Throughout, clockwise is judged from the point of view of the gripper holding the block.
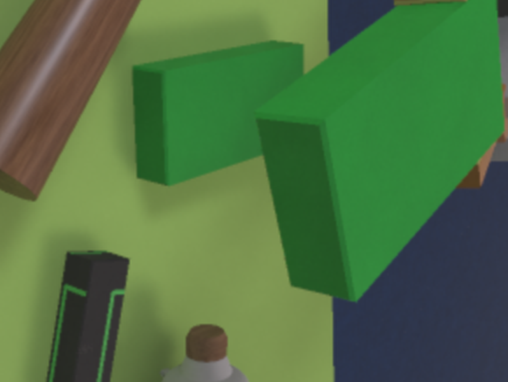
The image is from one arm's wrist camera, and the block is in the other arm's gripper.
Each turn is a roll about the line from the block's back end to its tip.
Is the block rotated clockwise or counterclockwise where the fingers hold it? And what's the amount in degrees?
Counterclockwise, 0.1°
